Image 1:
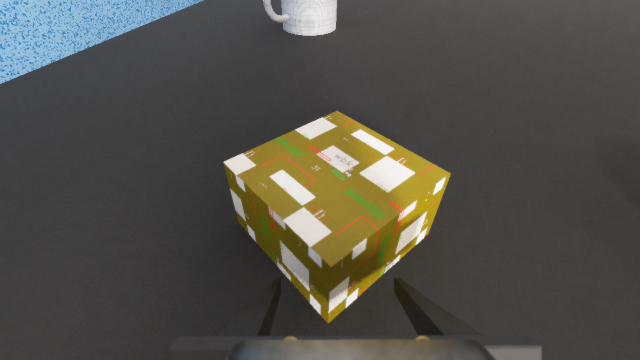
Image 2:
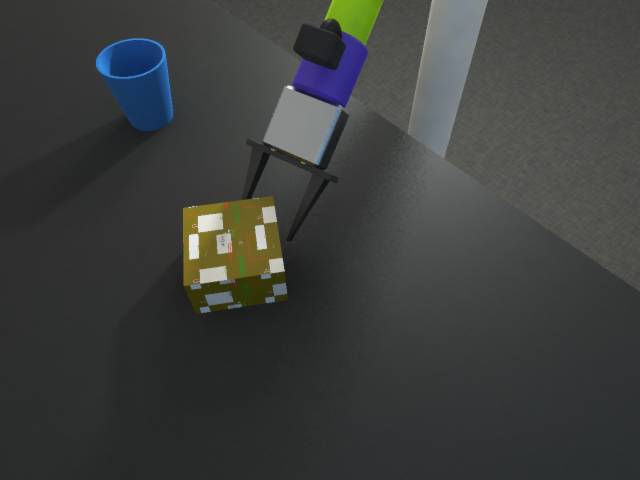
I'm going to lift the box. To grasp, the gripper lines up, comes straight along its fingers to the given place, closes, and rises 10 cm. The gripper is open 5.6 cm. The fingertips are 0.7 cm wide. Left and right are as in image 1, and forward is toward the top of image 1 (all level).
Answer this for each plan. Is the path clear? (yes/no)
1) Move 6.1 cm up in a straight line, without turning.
yes
